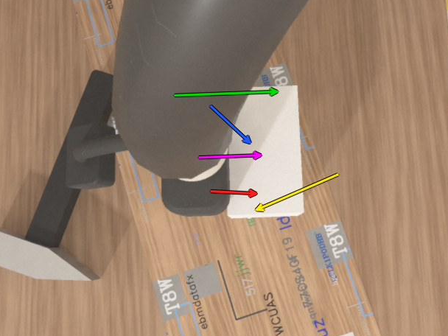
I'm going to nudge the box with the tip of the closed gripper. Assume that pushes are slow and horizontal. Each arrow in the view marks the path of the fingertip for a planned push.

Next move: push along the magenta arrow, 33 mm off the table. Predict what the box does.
It slides along with almost no turn.

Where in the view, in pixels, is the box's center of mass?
[262, 155]

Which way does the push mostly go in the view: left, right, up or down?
right
